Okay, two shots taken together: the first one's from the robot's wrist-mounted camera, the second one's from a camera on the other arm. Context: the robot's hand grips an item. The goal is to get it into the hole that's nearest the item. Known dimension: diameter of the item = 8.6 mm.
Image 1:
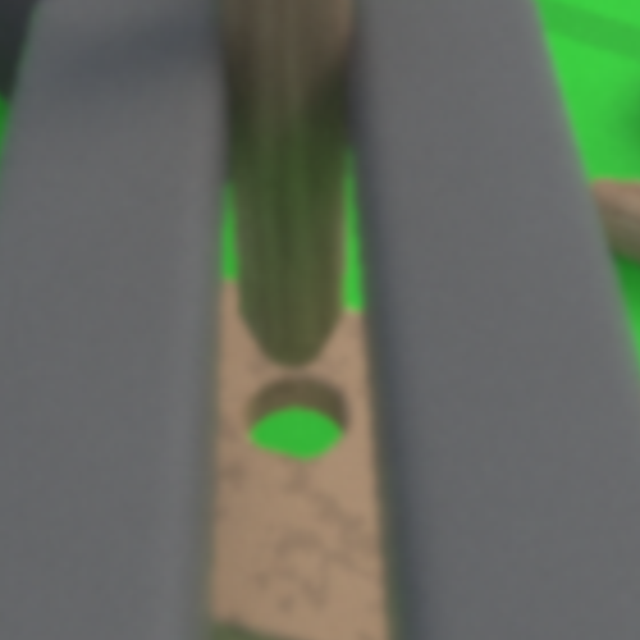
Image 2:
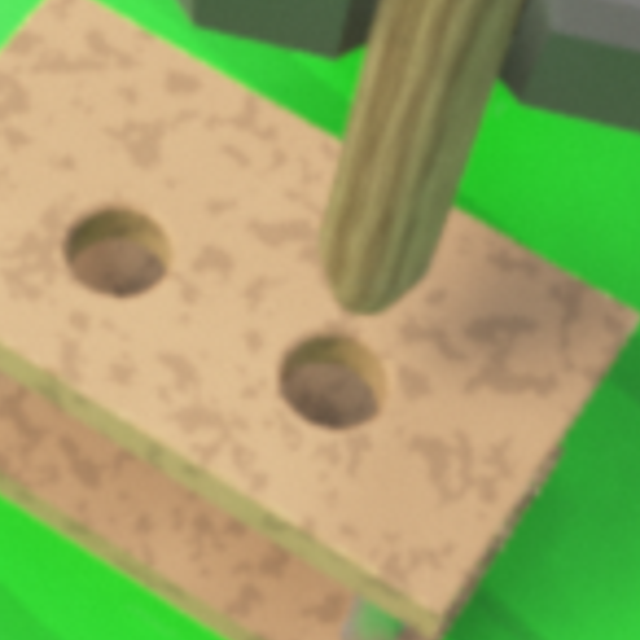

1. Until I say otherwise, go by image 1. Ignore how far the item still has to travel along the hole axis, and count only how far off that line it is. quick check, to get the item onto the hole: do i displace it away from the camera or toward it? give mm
away from the camera, 1.6 mm
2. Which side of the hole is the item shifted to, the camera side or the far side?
The camera side, 1.6 mm.
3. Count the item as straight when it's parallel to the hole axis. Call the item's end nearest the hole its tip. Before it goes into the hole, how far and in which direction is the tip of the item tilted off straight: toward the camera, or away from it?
3° away from the camera
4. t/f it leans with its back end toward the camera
true
